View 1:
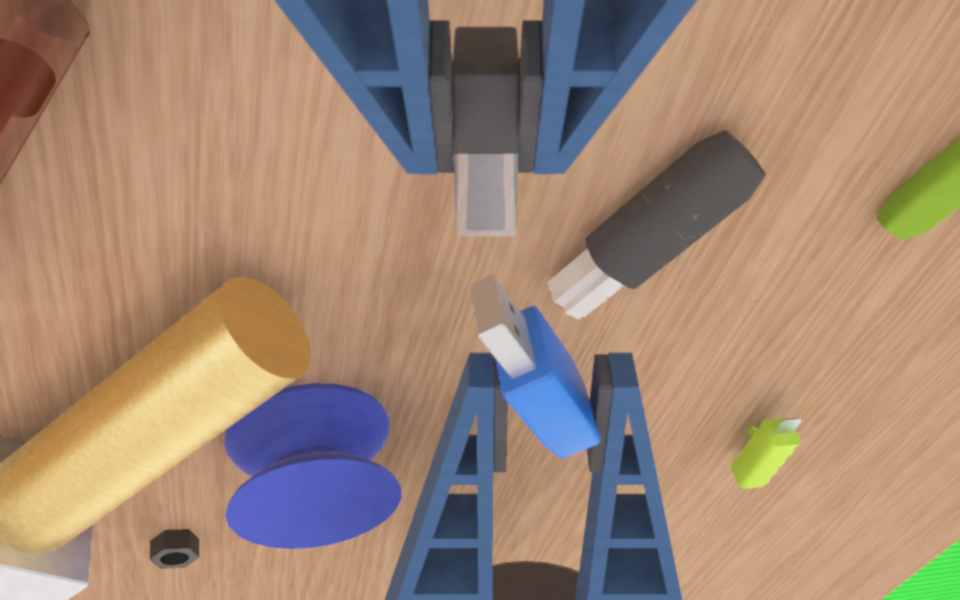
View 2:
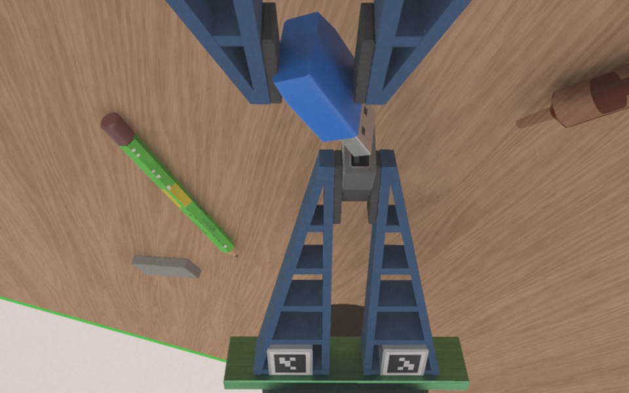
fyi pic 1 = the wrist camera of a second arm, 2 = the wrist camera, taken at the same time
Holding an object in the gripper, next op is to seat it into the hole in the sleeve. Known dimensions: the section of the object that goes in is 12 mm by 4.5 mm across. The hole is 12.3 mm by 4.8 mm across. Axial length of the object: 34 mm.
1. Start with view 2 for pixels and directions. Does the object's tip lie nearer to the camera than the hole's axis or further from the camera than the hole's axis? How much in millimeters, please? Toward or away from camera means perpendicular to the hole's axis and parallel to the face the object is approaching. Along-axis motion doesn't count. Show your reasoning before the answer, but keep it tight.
View 2: tip at (365, 134), hole at (359, 145)
View 1: tip at (485, 303), hole at (485, 206)
Let g be the gap along the axis, d the offset away from view 2's camera, and s the offset to the right in view 2
s ≈ 0.8 mm
In view 2 it looks 2.9 mm out along the axis: 0.42 g + 0.91 d - 0.01 s = 2.9
In view 1 it looks 15.1 mm out along the axis: 0.85 g - 0.52 d + 0.1 s = 15.1
Solving: g = 15.3 mm, d = -3.9 mm
Answer: 3.9 mm nearer
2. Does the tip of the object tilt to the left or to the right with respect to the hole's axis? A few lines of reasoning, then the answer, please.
Tip at (365, 134)
30 mm back along its center line: (306, 59)
If it were straight, that would be at (378, 65)
The difference has a component of 73.0 px to the left
At about 5.13 px/mm, that's 73.0 / 5.13 = 14.2 mm
Its tail end leans asin(14.2 / 30) = 28° that way, so its tip points to the right
Answer: Right
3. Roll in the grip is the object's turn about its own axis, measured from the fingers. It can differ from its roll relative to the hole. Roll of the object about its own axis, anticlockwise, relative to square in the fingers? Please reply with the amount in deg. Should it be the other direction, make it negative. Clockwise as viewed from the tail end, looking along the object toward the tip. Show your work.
Across its tip, its midline runs from (356, 135) to (373, 133)
Square in the fingers, that would run from (356, 136) to (373, 131)
So it's rolled about 8° clockwise
Answer: -8
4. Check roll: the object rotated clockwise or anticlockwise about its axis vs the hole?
Clockwise
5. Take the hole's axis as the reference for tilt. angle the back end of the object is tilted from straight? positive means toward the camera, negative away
-2°
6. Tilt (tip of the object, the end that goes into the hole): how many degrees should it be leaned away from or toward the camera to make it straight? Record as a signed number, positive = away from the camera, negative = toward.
2°
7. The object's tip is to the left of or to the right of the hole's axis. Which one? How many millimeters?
0.8 mm right
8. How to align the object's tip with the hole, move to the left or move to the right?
Left
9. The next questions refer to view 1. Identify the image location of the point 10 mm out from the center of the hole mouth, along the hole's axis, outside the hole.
(485, 261)
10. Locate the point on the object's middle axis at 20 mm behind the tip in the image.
(539, 374)
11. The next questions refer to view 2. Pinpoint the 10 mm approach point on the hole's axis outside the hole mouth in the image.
(362, 129)
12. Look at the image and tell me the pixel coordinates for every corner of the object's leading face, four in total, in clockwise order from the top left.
(359, 114), (375, 111), (371, 155), (354, 157)
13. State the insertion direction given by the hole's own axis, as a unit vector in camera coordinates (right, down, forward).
[0.00, 0.32, 0.95]
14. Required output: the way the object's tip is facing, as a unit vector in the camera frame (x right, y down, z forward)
[0.46, 0.40, 0.79]
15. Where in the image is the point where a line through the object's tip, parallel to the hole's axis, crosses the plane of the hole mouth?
(360, 159)
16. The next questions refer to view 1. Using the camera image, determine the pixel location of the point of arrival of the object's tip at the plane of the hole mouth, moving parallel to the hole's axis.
(485, 221)
